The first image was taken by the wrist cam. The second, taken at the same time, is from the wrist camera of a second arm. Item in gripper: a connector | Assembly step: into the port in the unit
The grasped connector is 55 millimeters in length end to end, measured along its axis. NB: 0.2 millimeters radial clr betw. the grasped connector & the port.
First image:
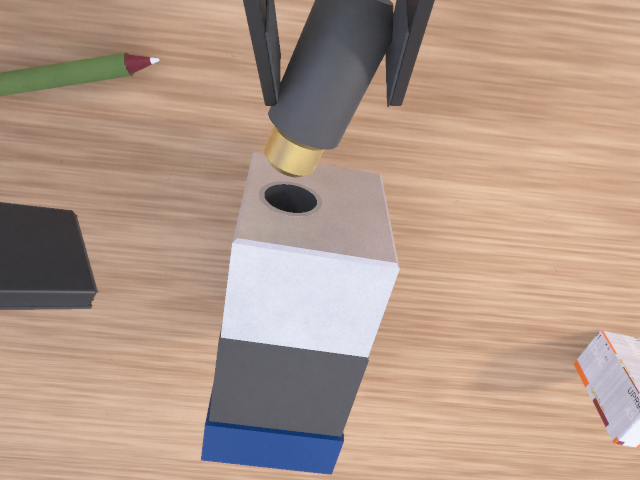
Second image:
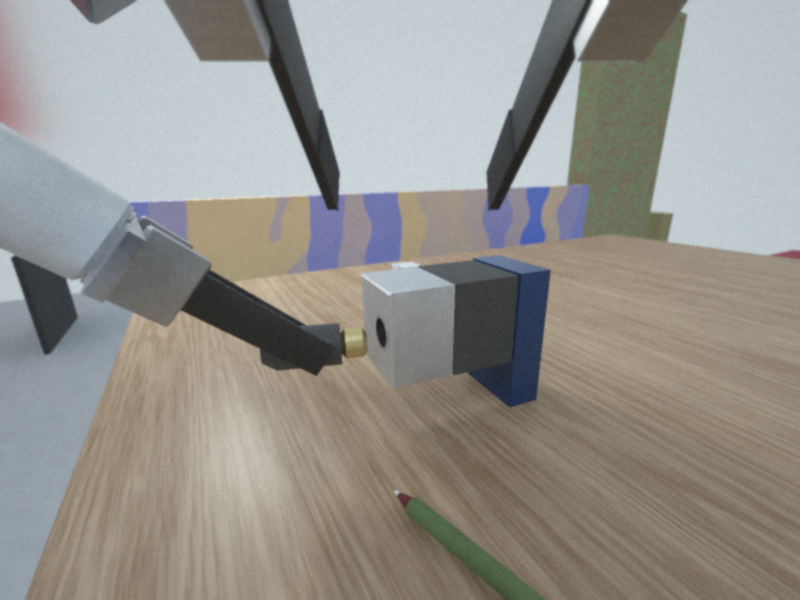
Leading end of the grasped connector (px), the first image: (286, 166)
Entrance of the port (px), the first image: (290, 198)
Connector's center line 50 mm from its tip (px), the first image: (359, 9)
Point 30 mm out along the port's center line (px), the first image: (307, 109)
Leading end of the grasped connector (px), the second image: (366, 341)
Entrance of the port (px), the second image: (381, 332)
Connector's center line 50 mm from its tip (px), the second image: (271, 349)
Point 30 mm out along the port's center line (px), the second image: (328, 341)
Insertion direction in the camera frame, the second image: [0.92, -0.14, 0.38]
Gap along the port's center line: 10 mm
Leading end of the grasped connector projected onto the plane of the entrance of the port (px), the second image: (383, 338)
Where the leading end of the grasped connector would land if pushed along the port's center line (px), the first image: (281, 192)
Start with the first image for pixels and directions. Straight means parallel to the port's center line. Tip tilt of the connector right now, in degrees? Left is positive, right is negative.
+13.4°
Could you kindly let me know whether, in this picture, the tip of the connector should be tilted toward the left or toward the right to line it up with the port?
The tip should be tilted toward the right.
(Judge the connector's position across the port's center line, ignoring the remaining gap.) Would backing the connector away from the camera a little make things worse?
Yes
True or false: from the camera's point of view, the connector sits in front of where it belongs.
False
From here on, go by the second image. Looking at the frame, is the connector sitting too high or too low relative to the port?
Too low
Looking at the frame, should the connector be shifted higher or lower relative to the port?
Higher
